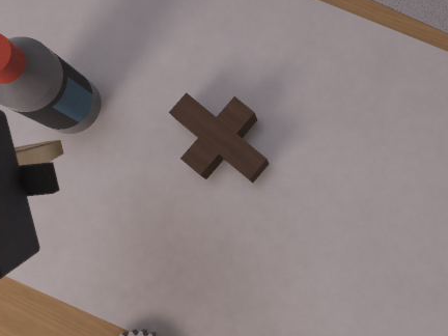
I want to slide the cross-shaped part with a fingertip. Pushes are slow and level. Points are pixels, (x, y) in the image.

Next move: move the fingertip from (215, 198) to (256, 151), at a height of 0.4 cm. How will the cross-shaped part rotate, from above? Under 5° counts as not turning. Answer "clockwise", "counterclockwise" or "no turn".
counterclockwise
